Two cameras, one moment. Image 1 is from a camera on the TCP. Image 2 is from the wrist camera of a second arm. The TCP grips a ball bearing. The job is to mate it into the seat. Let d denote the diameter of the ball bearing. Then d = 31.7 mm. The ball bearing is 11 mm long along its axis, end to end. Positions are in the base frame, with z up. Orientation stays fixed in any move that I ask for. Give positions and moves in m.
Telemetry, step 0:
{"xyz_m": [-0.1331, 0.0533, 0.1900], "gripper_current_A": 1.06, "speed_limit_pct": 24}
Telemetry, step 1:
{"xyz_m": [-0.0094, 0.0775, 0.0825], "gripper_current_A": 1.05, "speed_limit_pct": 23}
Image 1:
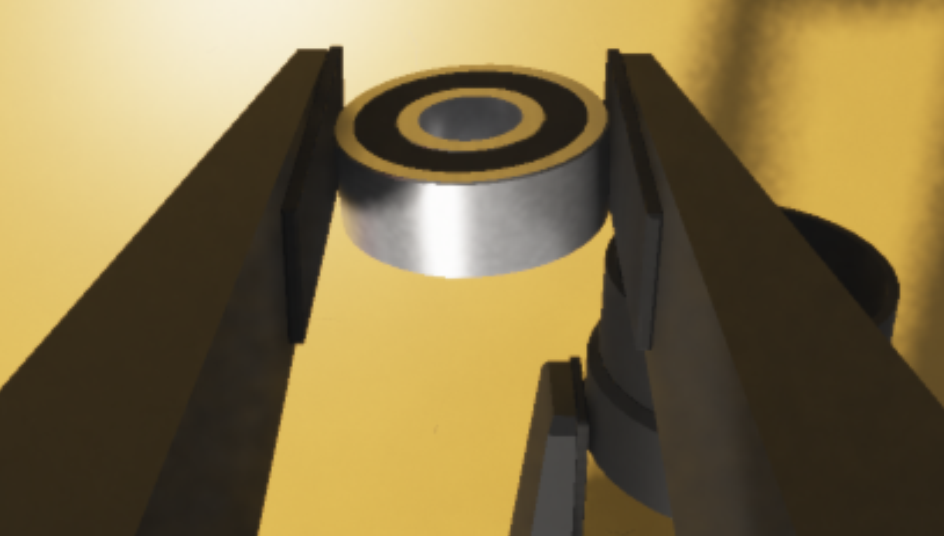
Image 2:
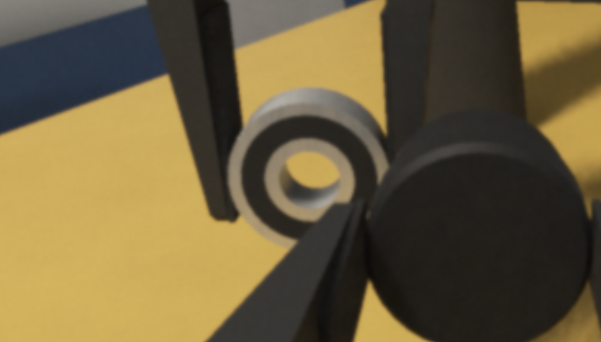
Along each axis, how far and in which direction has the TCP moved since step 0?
[0.1237, 0.0242, -0.1075]
